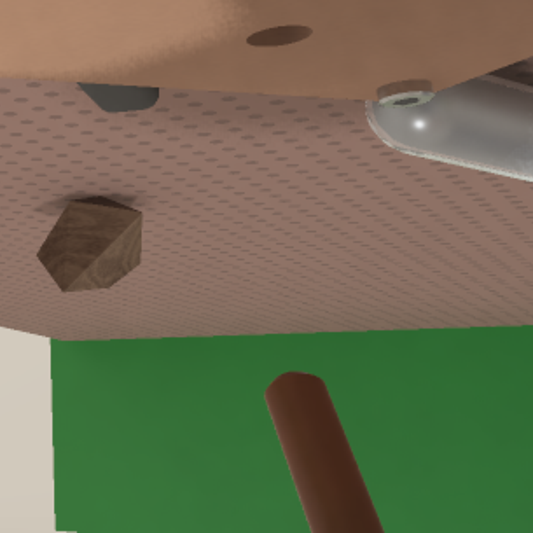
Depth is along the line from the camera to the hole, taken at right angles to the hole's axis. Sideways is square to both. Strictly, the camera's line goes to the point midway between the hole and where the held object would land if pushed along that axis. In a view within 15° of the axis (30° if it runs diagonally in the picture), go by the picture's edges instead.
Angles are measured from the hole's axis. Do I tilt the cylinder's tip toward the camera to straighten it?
Yes.
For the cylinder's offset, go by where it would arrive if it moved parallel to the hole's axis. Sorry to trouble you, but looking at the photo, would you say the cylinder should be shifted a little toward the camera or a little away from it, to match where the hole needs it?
toward
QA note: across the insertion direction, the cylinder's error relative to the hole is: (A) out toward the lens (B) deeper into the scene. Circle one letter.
B
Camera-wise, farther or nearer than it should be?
Farther
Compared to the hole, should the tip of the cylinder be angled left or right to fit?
Right.
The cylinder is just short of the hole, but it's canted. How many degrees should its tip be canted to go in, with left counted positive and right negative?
-10°
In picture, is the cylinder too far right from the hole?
No
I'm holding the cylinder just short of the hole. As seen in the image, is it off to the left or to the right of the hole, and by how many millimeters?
To the left, 4 mm
